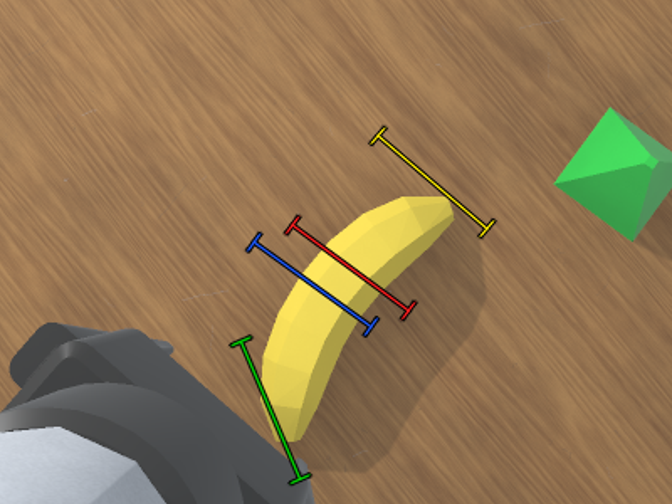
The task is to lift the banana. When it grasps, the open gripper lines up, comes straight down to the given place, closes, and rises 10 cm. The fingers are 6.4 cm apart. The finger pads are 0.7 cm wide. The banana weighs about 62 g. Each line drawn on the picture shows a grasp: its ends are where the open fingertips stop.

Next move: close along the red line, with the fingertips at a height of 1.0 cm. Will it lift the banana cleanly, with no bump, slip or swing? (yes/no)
yes
